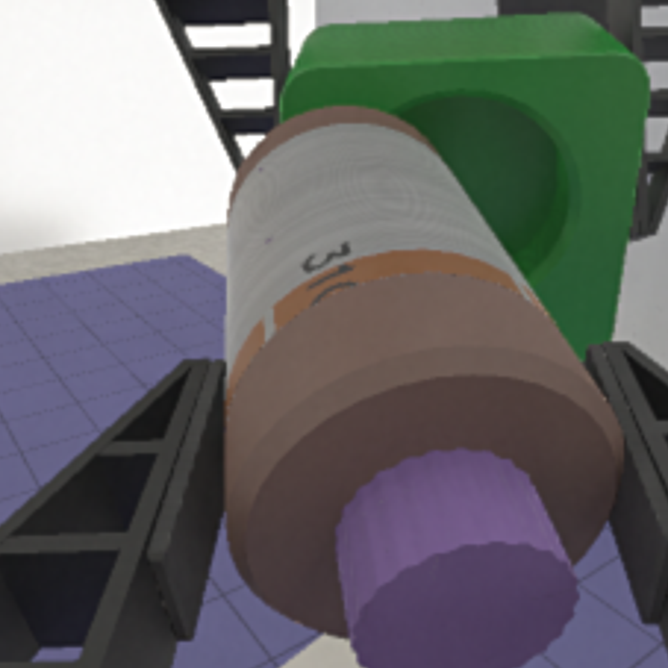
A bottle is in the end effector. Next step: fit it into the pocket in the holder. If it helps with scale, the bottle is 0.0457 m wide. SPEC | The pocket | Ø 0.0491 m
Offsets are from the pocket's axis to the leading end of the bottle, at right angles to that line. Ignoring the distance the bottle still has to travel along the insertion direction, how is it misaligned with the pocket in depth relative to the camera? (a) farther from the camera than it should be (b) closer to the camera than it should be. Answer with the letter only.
b

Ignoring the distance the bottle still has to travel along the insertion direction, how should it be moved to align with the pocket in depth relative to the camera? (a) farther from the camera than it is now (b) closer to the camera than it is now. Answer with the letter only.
a

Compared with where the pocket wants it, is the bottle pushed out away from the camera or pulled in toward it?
Pulled in

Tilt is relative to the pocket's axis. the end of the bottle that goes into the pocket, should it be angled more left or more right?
right

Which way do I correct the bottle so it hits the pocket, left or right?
right
